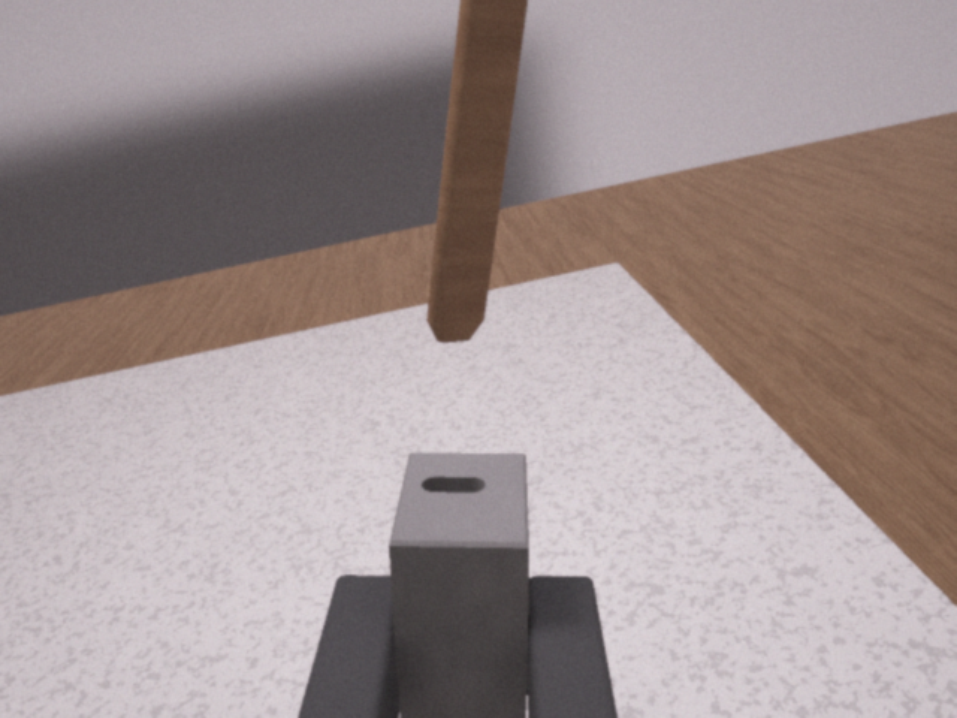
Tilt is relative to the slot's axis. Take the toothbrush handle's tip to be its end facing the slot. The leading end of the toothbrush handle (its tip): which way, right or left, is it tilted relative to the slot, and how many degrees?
Left, 8°

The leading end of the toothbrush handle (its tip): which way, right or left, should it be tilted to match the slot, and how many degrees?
Right, 8°

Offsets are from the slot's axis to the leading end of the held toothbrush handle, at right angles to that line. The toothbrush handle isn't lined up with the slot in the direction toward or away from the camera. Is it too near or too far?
Too far

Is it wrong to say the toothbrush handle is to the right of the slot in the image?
No

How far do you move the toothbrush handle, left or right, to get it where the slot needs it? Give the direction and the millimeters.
0.7 mm left

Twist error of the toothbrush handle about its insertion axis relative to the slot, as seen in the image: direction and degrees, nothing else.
counterclockwise 31°
